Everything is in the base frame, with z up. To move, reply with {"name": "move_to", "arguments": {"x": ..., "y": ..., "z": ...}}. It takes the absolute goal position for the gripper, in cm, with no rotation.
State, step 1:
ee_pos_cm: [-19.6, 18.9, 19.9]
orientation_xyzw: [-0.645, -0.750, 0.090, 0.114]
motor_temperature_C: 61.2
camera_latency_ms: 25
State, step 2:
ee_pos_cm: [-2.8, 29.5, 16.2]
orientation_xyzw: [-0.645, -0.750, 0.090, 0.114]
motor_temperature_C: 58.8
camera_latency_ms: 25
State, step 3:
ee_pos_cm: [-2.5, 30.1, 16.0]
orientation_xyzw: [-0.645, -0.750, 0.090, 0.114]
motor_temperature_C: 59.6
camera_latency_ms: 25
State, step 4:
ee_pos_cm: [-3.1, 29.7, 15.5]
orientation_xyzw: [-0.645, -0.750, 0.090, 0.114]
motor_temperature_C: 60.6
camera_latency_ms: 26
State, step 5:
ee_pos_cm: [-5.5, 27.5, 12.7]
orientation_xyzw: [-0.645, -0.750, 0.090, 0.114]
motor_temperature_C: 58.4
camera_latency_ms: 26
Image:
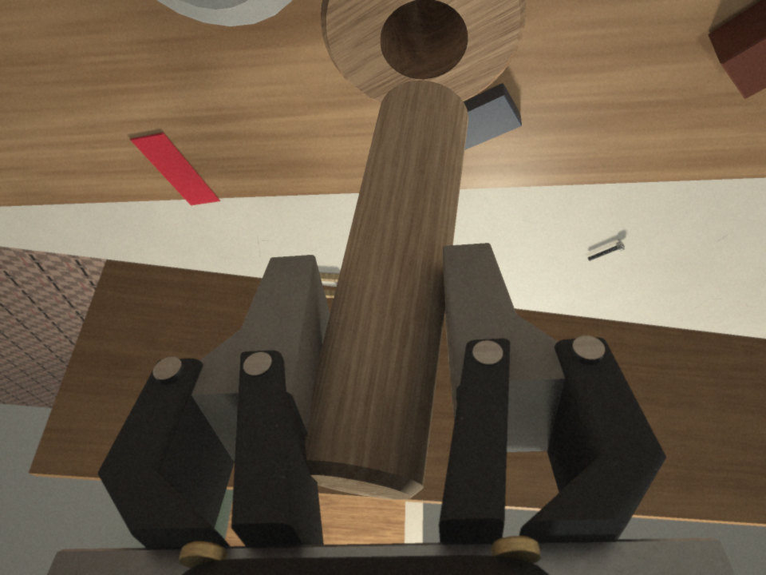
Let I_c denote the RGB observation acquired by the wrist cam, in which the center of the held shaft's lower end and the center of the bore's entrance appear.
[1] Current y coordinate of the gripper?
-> 27.5
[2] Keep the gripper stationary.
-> {"name": "move_to", "arguments": {"x": -5.5, "y": 27.5, "z": 12.7}}
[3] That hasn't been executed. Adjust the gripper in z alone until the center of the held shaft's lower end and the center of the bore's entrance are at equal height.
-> {"name": "move_to", "arguments": {"x": -5.5, "y": 27.5, "z": 10.2}}
